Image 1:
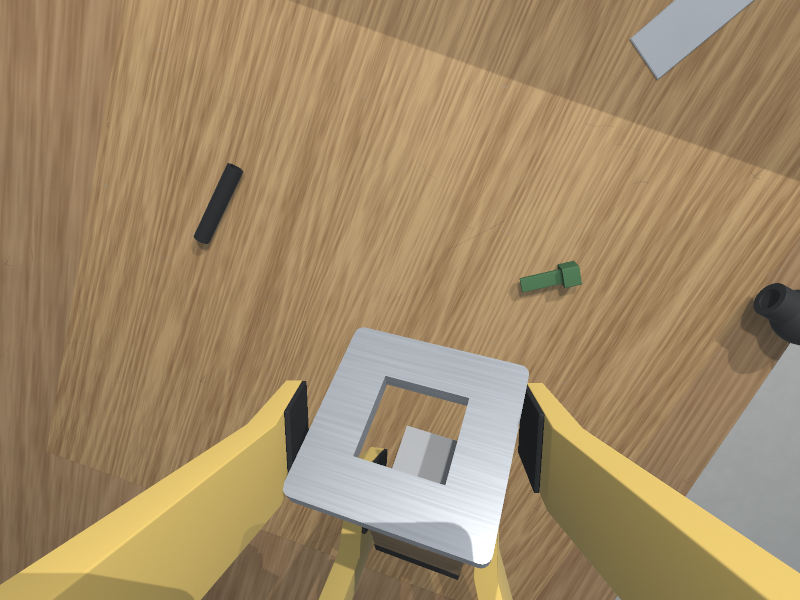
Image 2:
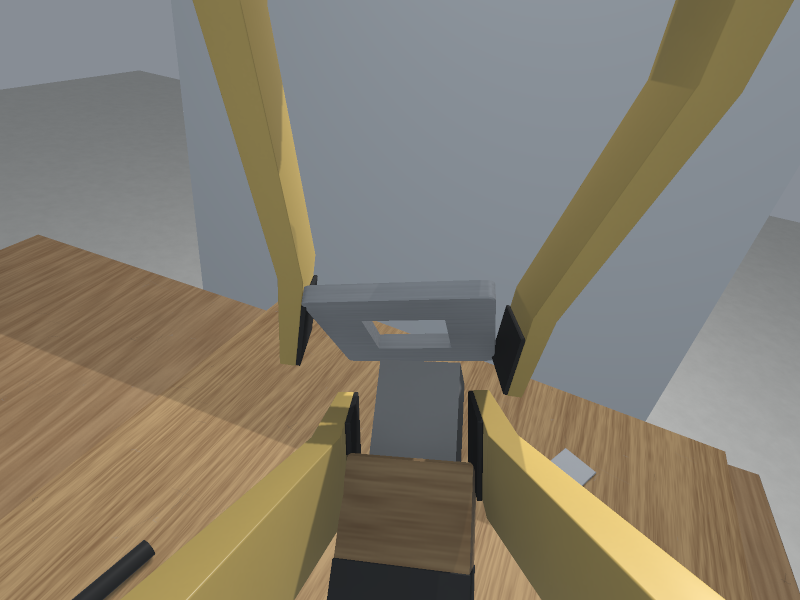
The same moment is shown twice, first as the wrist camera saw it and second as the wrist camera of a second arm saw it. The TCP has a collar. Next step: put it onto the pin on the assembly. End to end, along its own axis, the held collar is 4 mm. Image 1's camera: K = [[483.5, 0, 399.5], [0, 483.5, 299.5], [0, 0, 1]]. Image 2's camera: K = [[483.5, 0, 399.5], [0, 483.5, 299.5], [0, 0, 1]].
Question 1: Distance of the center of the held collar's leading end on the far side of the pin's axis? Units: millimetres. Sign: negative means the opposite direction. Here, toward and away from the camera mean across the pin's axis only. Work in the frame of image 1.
4.9
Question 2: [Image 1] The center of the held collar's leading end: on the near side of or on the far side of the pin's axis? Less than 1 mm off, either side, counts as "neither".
Far side
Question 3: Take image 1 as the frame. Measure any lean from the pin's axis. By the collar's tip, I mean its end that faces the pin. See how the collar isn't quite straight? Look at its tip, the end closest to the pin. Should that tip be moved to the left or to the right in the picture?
Left
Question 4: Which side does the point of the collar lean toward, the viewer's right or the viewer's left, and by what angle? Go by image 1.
The viewer's right, 2°
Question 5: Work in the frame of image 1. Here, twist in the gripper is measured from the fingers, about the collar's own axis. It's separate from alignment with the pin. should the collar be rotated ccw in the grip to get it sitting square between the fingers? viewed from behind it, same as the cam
yes
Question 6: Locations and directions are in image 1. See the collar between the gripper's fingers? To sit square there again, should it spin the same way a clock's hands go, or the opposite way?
It should spin the opposite way to a clock's hands, by 18°.
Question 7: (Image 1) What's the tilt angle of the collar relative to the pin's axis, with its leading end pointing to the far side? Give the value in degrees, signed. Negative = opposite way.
-1
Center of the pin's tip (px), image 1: (431, 471)
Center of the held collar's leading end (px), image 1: (413, 434)
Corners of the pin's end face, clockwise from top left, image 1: (406, 425), (477, 447), (458, 522), (382, 496)
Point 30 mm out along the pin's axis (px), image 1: (434, 421)
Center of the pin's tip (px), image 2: (424, 372)
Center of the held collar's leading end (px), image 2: (409, 335)
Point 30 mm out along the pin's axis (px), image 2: (432, 266)
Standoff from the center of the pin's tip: 11.0 mm
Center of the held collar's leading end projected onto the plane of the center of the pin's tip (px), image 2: (405, 375)
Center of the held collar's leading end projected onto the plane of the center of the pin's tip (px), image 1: (414, 451)
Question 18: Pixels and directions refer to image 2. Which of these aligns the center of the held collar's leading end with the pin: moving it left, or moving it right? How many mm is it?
Right, 4.9 mm
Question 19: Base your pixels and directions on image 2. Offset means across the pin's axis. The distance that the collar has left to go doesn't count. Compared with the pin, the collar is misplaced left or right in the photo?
Left
